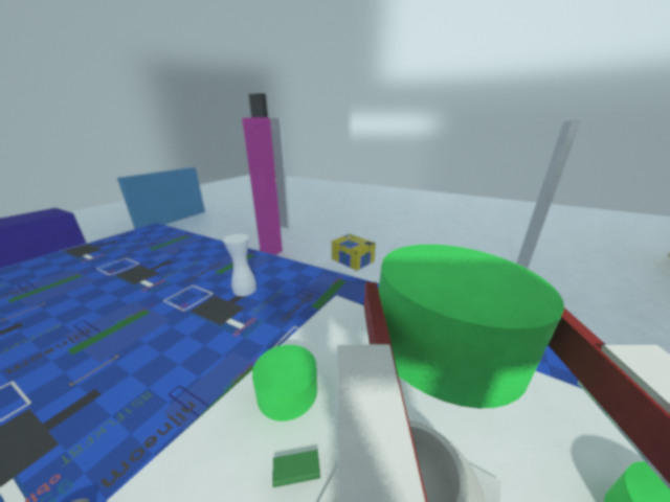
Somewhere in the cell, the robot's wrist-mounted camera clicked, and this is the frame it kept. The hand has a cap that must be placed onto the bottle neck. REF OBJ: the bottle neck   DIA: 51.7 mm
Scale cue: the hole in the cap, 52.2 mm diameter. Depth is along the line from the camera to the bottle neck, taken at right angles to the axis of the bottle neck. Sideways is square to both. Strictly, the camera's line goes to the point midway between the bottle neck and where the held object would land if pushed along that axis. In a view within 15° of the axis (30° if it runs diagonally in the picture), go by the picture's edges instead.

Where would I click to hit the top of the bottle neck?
[417, 466]

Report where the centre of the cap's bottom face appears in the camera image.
[444, 341]

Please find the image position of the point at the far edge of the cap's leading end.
[453, 306]

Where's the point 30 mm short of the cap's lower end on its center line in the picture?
[462, 275]

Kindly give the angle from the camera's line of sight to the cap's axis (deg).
52°

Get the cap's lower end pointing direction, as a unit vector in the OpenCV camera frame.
[-0.04, 0.91, 0.40]

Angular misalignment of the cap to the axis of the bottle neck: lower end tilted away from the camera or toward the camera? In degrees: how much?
Toward, 3°

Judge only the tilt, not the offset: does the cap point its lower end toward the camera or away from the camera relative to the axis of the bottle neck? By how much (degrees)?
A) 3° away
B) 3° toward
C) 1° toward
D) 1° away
B

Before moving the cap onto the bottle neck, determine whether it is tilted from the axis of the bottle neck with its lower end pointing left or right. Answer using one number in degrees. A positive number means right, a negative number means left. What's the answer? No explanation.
-1

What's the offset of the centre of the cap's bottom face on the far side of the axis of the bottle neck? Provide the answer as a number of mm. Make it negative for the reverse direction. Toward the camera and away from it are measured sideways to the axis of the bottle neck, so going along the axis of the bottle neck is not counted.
-1.1

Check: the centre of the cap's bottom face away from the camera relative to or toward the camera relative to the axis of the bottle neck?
Toward
